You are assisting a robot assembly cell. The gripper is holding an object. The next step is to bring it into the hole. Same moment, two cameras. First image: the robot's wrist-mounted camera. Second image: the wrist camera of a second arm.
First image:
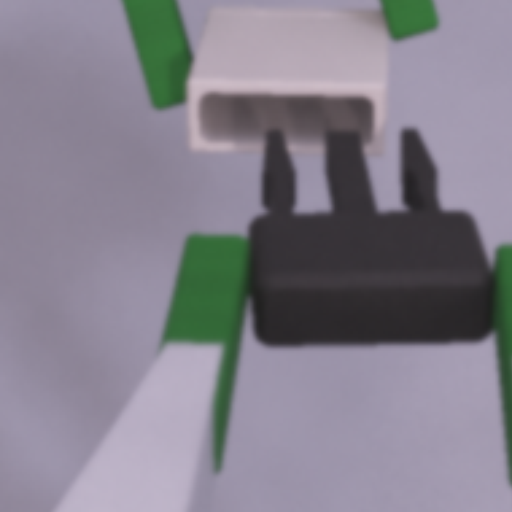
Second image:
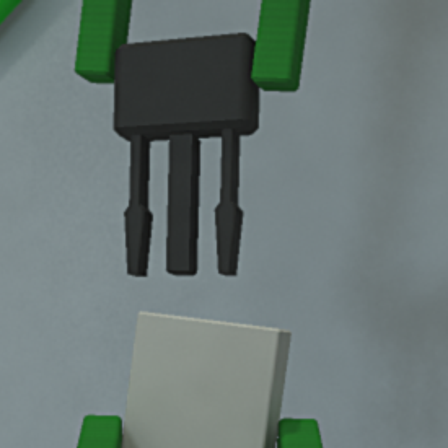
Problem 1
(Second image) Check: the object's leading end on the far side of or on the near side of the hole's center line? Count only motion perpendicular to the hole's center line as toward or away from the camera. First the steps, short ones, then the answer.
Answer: The second image: tip at x=181, y=275, hole at x=214, y=320
The first image: tip at x=341, y=148, hole at x=285, y=119
Let g be the gap along the axis, d the offset away from the second image's camera, and s the offset to the right in the second image
s ≈ -6.1 mm
In the second image it looks 6.5 mm out along the axis: 1.0 g = 6.5
In the first image it looks 2.3 mm out along the axis: 0.39 g + 0.84 d + 0.38 s = 2.3
Solving: g = 6.5 mm, d = 2.5 mm
Answer: Far side
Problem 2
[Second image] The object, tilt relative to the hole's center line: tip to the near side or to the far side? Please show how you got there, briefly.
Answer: If it were straight, the object would be seen about 92° from end-on
It's seen about 95° from end-on
Its rear end leans 95 - 92 = 3° to the far side, so its tip points to the near side
Answer: Near side
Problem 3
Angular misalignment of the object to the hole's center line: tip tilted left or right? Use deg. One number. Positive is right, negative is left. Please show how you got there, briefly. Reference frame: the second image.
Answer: Tip at x=181, y=275
30 mm back along its center line: x=186, y=85
If it were straight, that would be at x=206, y=83
The difference has a component of 19.7 px left
At about 6.36 px/mm, that's 19.7 / 6.36 = 3.1 mm
Its rear end leans asin(3.1 / 30) = 6° that way, so its tip points right
Answer: 6
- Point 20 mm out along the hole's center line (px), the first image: x=275, y=193
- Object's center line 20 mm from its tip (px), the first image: x=358, y=232
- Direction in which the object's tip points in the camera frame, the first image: [-0.01, -0.43, 0.90]
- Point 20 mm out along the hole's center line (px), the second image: x=231, y=192
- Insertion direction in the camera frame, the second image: [-0.12, 0.99, 0.08]
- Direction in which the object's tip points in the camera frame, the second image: [-0.02, 1.00, 0.02]
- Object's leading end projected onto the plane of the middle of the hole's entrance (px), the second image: x=176, y=315
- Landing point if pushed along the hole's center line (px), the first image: x=343, y=125
